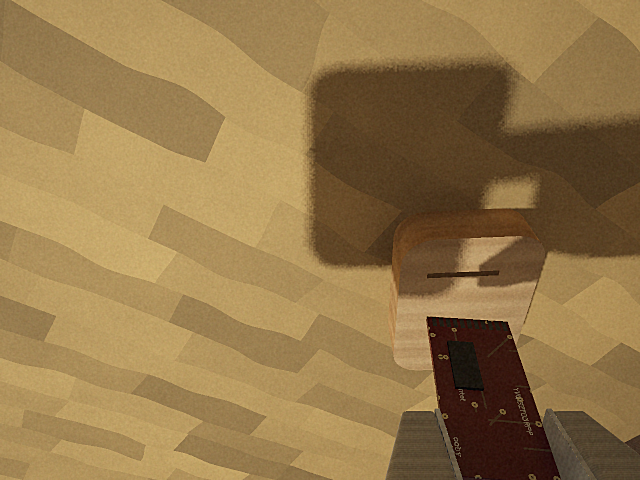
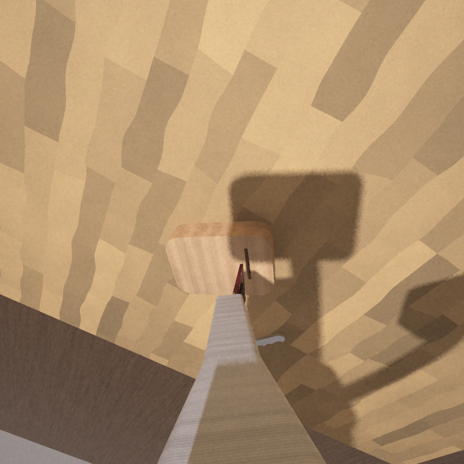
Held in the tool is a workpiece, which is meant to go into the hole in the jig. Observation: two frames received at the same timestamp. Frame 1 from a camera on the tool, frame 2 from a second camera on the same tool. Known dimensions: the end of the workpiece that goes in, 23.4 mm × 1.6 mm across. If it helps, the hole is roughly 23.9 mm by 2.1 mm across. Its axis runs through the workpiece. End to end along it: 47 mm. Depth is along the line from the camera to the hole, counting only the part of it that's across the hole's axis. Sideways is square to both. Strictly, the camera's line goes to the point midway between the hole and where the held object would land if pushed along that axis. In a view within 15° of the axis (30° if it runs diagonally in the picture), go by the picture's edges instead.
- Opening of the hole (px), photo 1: (463, 274)
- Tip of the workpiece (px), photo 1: (466, 320)
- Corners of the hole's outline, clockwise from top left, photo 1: (427, 273), (499, 270), (498, 275), (426, 278)
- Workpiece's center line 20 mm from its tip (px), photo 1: (479, 376)
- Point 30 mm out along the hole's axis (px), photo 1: (492, 344)
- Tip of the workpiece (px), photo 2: (242, 282)
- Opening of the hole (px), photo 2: (247, 264)
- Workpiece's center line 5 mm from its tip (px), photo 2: (241, 288)
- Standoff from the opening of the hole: 20.6 mm
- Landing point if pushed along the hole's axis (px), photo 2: (247, 258)
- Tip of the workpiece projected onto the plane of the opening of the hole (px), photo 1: (449, 274)
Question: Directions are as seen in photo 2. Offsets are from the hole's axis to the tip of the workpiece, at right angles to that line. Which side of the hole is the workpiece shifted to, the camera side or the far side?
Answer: The camera side, 4.5 mm.
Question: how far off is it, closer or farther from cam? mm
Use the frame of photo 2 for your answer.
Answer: closer, 4.5 mm
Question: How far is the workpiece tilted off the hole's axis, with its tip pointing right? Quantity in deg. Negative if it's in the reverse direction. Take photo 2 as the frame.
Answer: 1
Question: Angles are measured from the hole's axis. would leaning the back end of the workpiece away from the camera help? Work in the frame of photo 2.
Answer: yes
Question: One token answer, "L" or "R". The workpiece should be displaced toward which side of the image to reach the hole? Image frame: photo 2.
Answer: R
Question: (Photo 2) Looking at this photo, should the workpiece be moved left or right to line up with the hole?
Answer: It should be moved right.
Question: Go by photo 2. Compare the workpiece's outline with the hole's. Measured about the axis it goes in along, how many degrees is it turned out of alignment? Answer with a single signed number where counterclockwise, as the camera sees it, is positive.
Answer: -3 degrees
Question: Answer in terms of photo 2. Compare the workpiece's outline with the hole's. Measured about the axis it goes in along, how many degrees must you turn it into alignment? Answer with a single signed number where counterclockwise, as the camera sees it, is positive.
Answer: +3 degrees
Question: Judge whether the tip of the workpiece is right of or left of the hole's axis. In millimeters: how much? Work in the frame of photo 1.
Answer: 4.2 mm left
